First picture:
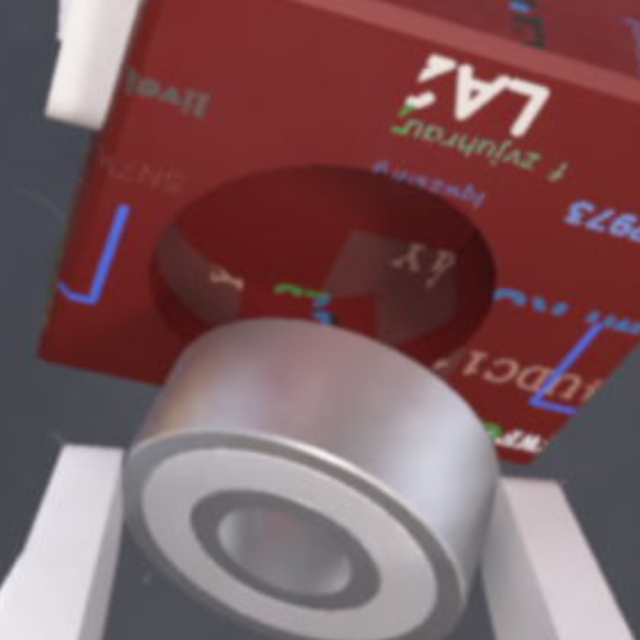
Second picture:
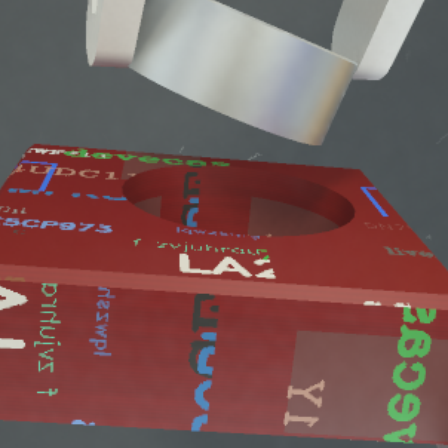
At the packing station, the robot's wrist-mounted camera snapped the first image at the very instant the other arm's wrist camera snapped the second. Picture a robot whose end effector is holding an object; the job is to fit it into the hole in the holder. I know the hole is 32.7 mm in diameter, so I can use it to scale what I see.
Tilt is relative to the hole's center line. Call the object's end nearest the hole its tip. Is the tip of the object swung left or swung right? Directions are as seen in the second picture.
It's swung left.
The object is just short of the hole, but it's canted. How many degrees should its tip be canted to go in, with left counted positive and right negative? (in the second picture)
-18°
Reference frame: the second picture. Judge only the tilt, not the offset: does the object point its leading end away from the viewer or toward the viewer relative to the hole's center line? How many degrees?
4° toward
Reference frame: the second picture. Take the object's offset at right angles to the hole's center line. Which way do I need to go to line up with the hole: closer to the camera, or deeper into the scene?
Closer to the camera.
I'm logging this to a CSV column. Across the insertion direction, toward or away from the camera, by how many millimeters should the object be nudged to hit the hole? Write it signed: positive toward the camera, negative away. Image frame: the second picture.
6.1
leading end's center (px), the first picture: (330, 442)
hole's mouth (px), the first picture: (322, 288)
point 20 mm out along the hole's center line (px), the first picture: (317, 471)
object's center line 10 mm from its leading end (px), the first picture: (293, 530)
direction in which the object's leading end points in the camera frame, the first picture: [0.33, -0.68, 0.66]
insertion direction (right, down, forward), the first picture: [0.02, -0.76, 0.65]
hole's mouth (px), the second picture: (238, 196)
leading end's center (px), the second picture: (220, 99)
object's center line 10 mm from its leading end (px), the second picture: (248, 34)
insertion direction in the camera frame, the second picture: [-0.09, 0.97, 0.24]
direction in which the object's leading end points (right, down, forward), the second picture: [-0.39, 0.90, 0.17]
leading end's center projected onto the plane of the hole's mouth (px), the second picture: (212, 181)
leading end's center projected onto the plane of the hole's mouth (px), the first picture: (331, 335)
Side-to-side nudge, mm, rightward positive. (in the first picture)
-1.0 mm
